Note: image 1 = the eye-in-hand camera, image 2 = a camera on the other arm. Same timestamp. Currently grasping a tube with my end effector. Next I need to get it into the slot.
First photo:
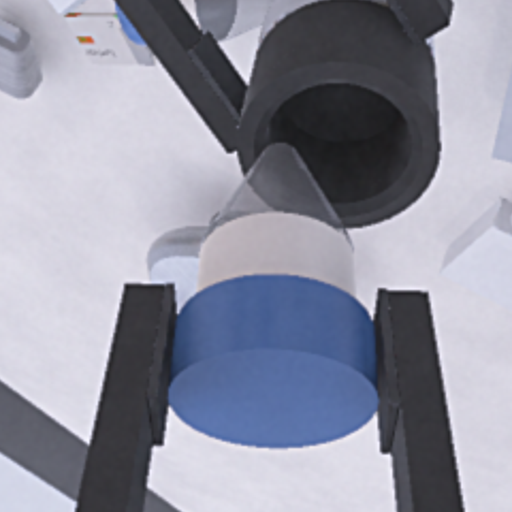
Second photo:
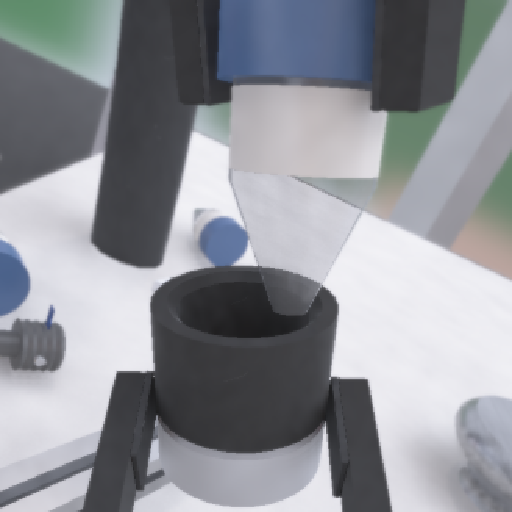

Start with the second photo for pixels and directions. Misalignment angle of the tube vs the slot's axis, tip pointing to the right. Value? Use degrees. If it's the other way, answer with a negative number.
-1.3
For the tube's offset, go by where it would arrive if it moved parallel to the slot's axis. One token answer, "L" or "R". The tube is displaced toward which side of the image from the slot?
R
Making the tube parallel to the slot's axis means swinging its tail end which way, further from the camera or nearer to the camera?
nearer
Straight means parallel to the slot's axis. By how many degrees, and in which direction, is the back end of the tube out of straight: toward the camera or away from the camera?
9.6°, away from the camera
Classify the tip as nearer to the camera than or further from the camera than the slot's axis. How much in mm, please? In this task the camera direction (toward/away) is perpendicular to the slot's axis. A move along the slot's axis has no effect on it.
nearer, 6 mm
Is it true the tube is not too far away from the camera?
Yes
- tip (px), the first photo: (279, 155)
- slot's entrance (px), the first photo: (337, 153)
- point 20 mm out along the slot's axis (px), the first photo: (331, 219)
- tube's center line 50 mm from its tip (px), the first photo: (273, 377)
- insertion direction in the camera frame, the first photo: [0.12, -0.70, 0.70]
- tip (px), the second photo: (289, 310)
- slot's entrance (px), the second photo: (244, 300)
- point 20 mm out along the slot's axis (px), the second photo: (247, 207)
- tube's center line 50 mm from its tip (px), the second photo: (315, 28)
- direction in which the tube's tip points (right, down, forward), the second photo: [-0.05, 0.92, 0.39]
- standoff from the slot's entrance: 1 mm
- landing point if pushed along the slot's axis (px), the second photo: (289, 315)
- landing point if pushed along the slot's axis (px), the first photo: (280, 152)
